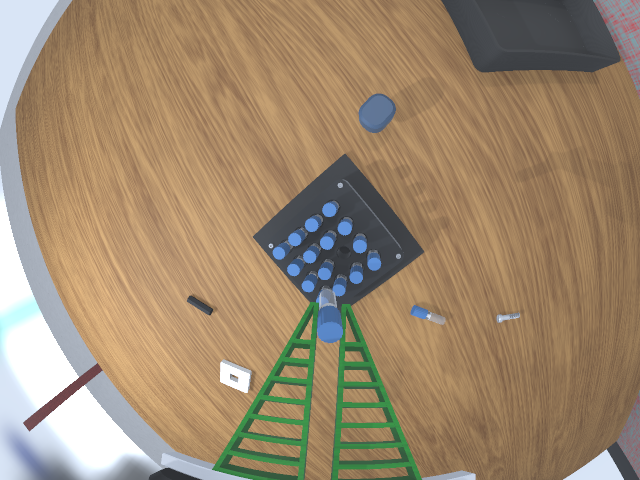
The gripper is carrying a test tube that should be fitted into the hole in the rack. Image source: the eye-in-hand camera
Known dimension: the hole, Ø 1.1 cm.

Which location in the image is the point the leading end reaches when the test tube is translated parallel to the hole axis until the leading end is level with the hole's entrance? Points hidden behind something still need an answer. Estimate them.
[341, 252]
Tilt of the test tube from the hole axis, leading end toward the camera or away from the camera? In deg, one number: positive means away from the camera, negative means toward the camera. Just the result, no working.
4
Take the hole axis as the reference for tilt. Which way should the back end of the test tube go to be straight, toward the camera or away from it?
Away from the camera, by 4°.
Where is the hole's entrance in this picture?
[343, 252]
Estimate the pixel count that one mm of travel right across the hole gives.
1.2
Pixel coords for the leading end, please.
[327, 295]
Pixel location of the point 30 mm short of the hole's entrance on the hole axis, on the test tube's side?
[340, 264]
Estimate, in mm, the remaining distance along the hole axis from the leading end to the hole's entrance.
Unclear from this far: about 76 to 99 mm. A closer look would help.
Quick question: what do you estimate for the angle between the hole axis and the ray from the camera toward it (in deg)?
16°
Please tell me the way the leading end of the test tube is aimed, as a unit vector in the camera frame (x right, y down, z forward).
[0.00, -0.20, 0.98]
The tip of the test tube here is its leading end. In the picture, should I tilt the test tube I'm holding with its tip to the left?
No
